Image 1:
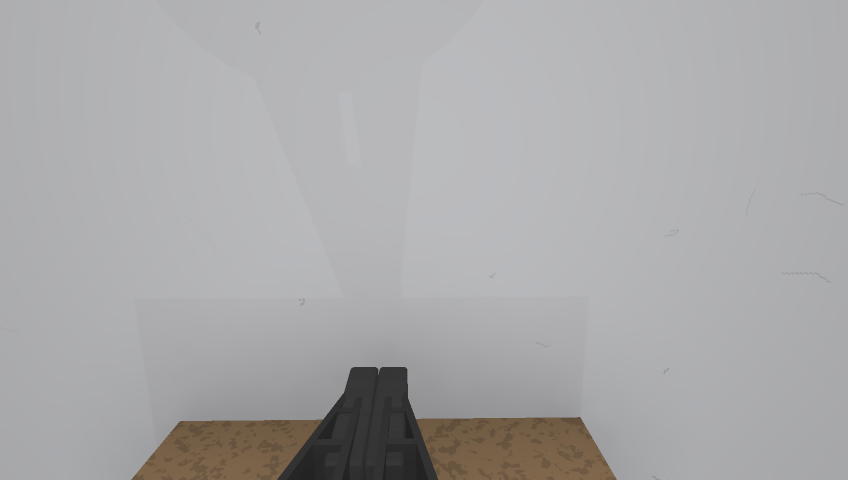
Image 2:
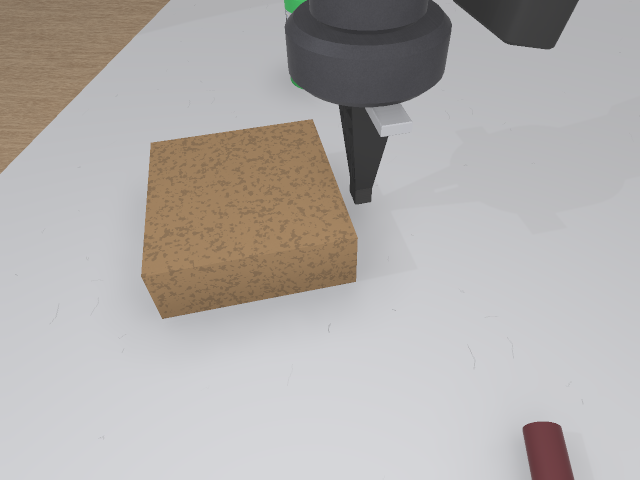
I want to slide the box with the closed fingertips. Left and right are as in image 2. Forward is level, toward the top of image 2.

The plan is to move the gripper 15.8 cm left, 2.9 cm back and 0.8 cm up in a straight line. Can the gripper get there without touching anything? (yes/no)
no
